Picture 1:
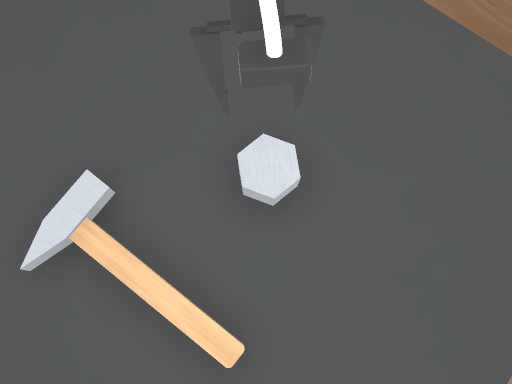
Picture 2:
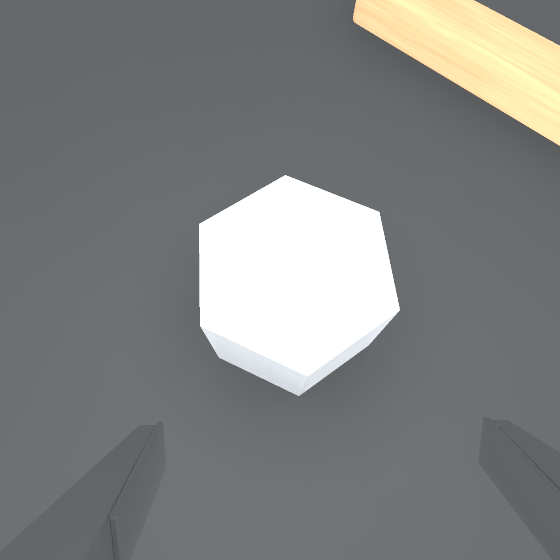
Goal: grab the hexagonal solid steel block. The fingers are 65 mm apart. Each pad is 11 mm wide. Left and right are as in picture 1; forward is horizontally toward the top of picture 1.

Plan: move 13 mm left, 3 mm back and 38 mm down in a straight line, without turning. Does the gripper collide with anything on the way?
No
